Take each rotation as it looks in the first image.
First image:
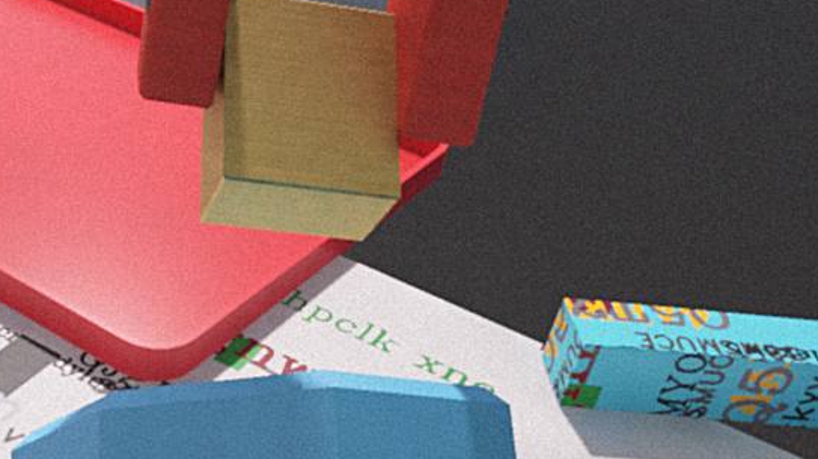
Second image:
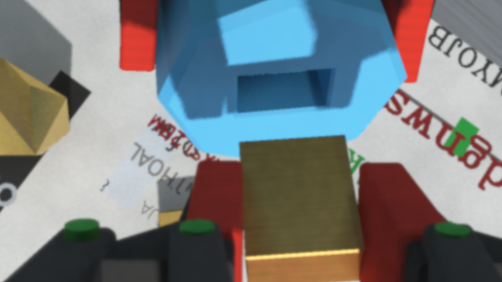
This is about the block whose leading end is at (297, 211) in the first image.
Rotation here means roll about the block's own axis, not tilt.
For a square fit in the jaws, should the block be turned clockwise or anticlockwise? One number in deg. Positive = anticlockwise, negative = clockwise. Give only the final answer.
4
